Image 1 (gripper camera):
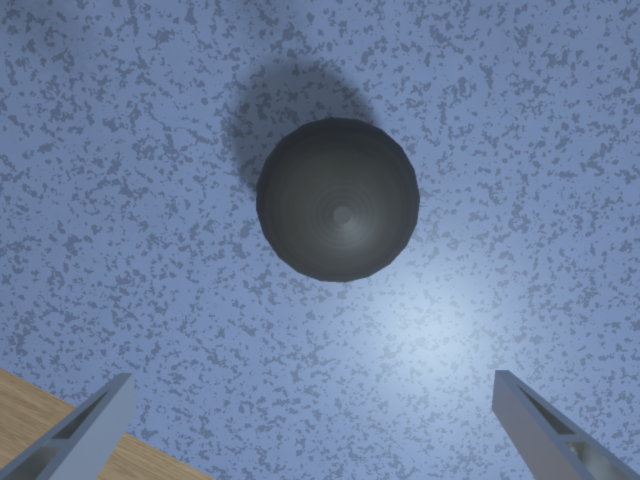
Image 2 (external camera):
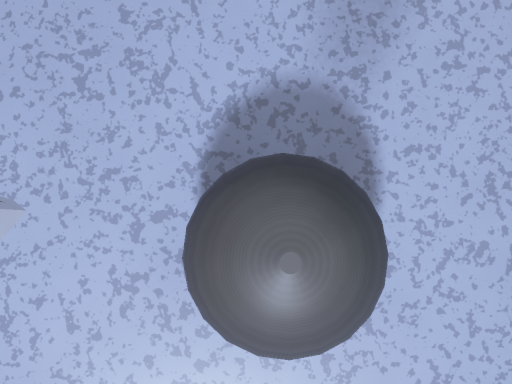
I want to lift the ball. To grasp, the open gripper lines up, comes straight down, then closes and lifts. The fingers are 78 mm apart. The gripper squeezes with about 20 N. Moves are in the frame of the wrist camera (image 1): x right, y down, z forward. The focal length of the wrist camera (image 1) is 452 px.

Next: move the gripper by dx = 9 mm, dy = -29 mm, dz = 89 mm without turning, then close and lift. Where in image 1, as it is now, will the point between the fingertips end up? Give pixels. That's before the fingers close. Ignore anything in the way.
(338, 249)

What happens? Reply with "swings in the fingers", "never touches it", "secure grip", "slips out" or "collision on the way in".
slips out

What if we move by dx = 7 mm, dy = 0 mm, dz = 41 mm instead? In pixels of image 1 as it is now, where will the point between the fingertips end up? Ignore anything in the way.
(338, 346)

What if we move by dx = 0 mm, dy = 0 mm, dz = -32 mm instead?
(312, 465)

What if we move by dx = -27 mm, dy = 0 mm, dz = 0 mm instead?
(191, 389)
